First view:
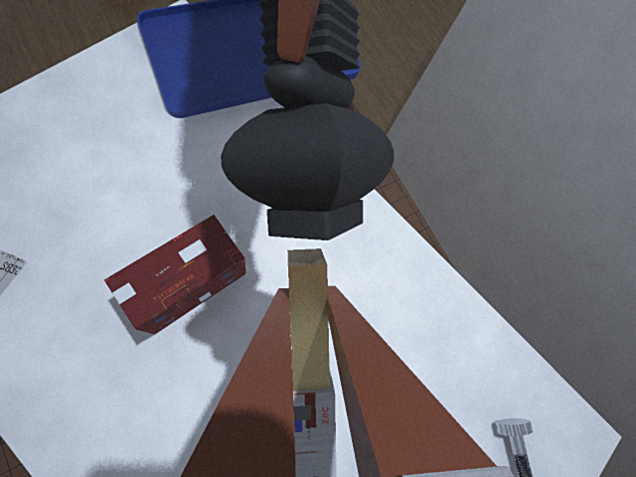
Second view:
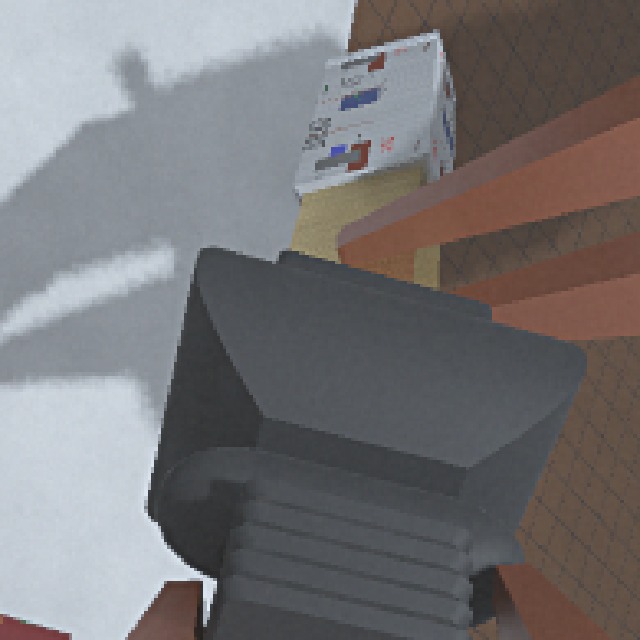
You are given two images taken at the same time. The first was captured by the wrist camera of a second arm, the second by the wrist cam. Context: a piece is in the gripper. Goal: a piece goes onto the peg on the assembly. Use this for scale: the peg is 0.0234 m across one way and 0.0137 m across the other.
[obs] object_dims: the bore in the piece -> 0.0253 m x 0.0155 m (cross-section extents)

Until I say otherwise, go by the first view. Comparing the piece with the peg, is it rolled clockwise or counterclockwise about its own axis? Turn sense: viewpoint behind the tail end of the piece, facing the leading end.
Clockwise

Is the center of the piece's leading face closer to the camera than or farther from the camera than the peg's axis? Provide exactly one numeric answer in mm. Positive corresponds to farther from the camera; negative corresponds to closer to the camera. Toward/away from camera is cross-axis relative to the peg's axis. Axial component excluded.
-4.5

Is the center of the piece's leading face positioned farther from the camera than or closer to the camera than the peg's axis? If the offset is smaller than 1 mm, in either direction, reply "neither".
Closer

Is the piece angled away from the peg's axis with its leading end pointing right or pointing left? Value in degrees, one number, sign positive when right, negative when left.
0

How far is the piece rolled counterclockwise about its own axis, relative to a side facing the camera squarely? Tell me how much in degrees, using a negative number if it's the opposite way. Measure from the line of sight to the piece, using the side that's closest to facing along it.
-27

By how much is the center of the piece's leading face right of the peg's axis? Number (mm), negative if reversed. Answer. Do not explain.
5.0

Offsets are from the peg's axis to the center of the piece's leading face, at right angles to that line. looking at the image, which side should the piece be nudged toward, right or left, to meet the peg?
left

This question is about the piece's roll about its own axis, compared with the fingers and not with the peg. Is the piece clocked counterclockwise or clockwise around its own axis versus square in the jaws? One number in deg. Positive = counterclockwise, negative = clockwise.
-14

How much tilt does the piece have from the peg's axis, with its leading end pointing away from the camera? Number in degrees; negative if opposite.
0
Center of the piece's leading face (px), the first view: (318, 229)
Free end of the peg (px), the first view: (305, 256)
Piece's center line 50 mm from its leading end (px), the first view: (313, 80)
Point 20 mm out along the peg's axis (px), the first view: (304, 203)
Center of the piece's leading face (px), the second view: (369, 339)
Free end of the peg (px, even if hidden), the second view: (353, 335)
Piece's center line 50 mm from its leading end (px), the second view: (340, 552)
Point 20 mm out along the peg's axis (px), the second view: (343, 403)
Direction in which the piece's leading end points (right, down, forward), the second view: [0.04, -0.58, 0.81]
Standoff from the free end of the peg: 11.2 mm
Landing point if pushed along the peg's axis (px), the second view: (374, 304)
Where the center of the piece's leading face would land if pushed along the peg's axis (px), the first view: (319, 259)
